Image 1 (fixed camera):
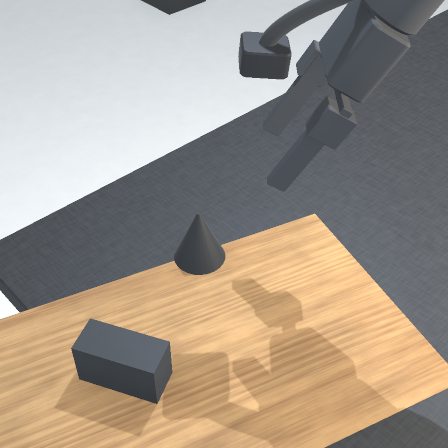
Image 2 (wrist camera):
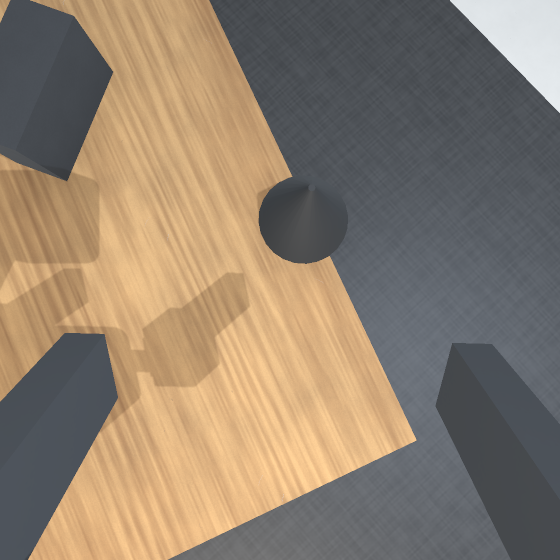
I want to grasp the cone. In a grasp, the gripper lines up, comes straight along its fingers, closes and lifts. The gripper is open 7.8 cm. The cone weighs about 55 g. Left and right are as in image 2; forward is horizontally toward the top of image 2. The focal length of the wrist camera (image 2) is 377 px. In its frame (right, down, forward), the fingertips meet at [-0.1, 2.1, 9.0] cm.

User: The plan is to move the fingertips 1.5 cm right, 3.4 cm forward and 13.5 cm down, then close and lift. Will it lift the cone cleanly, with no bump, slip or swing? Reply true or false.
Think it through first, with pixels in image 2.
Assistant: Open fingertips: [239, 273] and [368, 276]
Their height above the table: 1.6 cm
Way in: clear.
Between the pads: nothing. They close 1.1 cm short of it.
Answer: false

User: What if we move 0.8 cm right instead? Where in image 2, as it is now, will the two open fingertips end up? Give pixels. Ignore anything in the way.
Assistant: [146, 364] and [474, 372]

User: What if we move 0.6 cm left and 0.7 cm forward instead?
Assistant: [87, 334] and [413, 342]

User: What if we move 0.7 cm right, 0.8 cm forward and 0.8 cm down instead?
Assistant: [153, 326] and [452, 334]

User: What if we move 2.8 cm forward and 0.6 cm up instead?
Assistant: [106, 244] and [448, 253]

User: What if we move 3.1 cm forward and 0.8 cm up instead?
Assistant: [104, 227] and [453, 236]

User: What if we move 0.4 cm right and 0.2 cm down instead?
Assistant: [134, 363] and [455, 371]

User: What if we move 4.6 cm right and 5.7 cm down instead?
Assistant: [296, 342] and [496, 347]
